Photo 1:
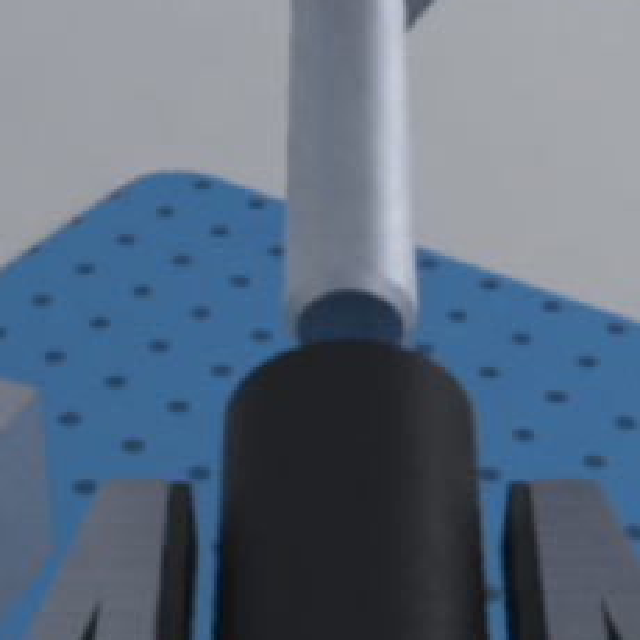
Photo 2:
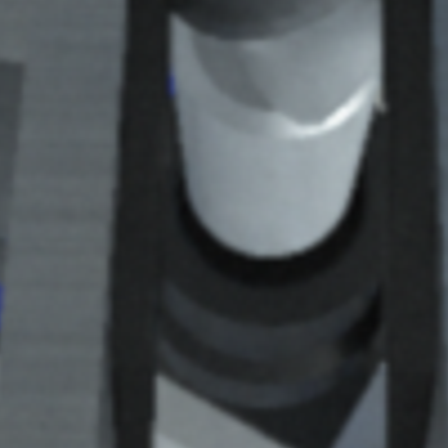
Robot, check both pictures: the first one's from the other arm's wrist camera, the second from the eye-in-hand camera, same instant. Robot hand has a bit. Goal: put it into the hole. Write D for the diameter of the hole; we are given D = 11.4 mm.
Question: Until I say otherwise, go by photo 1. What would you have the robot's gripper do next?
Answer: It's lined up and straight, so guide it straight in.
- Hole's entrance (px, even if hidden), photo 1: (348,429)
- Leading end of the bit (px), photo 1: (349,329)
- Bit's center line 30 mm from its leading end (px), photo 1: (347,61)
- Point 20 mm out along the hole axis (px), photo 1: (347,224)
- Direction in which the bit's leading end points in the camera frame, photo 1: [0.00, 0.80, -0.60]
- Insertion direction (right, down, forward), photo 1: [0.00, 0.80, -0.60]
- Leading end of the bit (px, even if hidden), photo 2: (269,175)
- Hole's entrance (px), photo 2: (270,189)
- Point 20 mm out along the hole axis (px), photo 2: (274,133)
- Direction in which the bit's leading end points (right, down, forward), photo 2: [-0.01, 0.21, 0.98]
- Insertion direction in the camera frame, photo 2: [-0.01, 0.21, 0.98]
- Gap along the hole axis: 8.7 mm
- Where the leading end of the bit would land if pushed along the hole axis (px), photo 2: (267,198)
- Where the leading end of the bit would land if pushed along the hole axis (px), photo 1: (350,423)
